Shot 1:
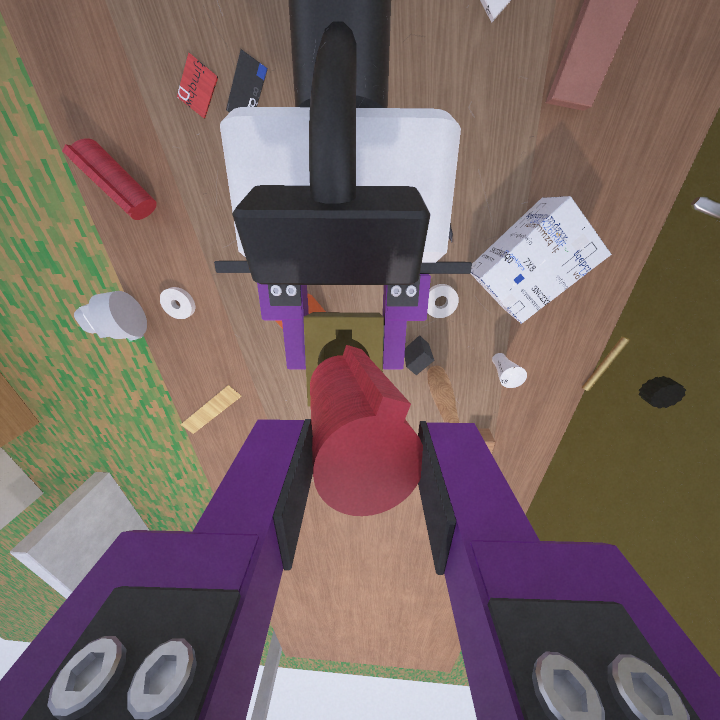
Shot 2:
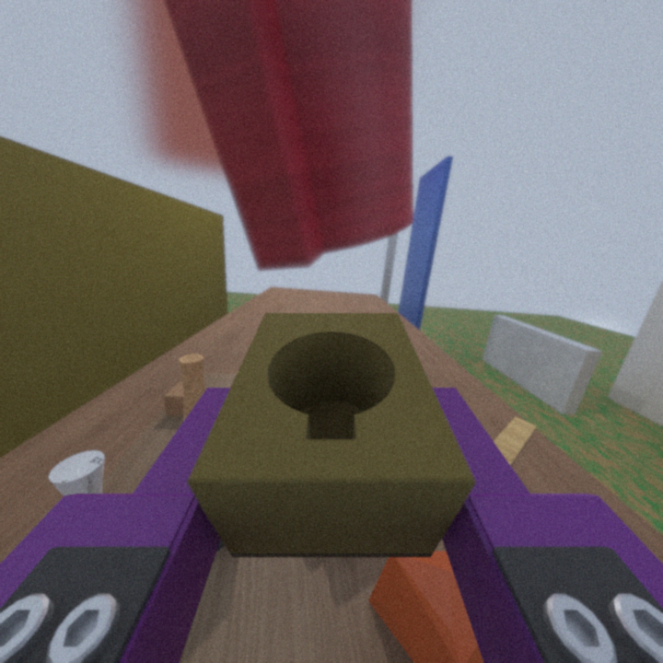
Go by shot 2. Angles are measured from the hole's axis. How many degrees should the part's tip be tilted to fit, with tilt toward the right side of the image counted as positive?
-10°

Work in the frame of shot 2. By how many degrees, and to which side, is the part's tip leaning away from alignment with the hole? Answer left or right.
10 degrees, right

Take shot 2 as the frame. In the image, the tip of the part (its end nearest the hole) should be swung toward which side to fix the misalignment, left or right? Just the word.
left

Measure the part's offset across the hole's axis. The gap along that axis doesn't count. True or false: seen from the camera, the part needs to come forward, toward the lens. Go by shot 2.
True

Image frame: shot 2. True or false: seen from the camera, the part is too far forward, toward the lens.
False

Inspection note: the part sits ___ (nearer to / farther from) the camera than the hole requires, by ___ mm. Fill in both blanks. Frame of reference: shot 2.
Farther from, 2.1 mm
